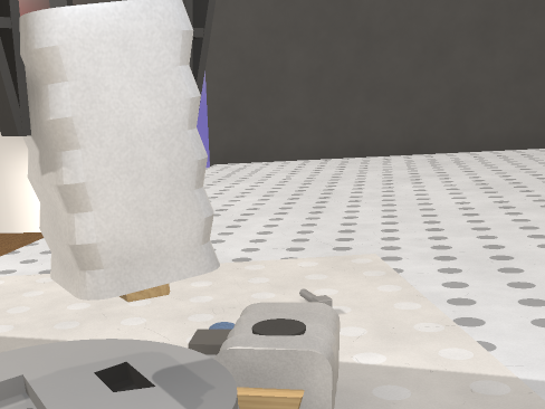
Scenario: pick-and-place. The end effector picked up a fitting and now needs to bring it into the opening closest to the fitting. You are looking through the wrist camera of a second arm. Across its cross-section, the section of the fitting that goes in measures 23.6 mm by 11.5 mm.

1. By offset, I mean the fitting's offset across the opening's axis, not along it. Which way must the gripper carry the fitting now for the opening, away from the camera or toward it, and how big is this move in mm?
Toward the camera, 2 mm.

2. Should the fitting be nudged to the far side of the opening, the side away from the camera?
No

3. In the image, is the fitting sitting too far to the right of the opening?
Yes

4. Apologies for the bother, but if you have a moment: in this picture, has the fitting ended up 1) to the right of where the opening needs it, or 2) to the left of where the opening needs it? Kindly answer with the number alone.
1

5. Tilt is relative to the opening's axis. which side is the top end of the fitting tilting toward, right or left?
left

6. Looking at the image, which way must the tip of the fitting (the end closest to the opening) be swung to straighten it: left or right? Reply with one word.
left
